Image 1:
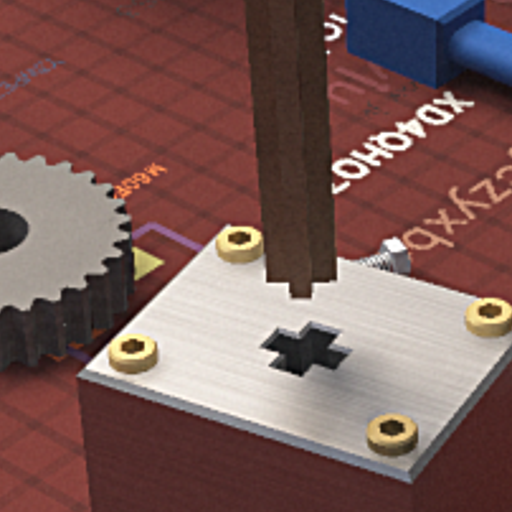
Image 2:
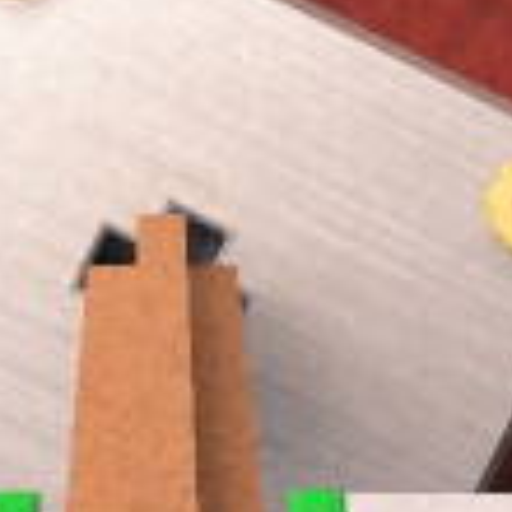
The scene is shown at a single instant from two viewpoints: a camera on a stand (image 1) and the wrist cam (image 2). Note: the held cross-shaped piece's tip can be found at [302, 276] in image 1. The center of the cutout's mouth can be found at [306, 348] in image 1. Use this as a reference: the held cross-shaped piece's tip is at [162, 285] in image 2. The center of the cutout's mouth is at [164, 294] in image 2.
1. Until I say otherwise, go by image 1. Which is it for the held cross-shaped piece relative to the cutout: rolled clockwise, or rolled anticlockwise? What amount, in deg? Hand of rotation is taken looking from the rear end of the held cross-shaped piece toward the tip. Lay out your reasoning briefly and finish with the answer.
Across its tip, its midline runs from [267, 277] to [337, 276]
Matched to the cutout, that would run from [271, 266] to [333, 287]
So it's rolled about 27° anticlockwise
=> 27° anticlockwise

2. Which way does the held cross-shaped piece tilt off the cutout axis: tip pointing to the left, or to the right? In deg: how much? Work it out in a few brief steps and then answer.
Tip at [302, 276]
30 mm back along its center line: [290, 95]
If it were straight, that would be at [294, 70]
The difference has a component of 4.8 px to the left
At about 8.26 px/mm, that's 4.8 / 8.26 = 0.6 mm
Its rear end leans asin(0.6 / 30) = 1° that way, so its tip points to the right
=> 1° right

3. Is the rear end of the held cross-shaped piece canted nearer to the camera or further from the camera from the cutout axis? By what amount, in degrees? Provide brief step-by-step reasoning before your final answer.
If it were straight, the held cross-shaped piece would be seen about 56° from end-on
It's seen about 46° from end-on
Its rear end leans 56 - 46 = 10° nearer to the camera, so its tip points further from the camera
=> 10° nearer

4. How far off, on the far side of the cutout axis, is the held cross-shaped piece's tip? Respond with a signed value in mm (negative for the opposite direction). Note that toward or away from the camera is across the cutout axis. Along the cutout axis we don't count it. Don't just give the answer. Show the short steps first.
Tip at [302, 276], cutout at [306, 348]
Gap along the axis ≈ 10.1 mm
Pushed straight in, it lands at [304, 340]
Its miss has a component of 7.7 px further from the camera
Scale that way ≈ 4.51 px/mm
Offset = 7.7 / 4.51 = 1.7 mm
=> 1.7
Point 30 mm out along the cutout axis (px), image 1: [298, 150]
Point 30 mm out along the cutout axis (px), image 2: [171, 357]
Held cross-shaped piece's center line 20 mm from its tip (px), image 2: [163, 387]
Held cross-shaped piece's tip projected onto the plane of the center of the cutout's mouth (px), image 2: [160, 268]
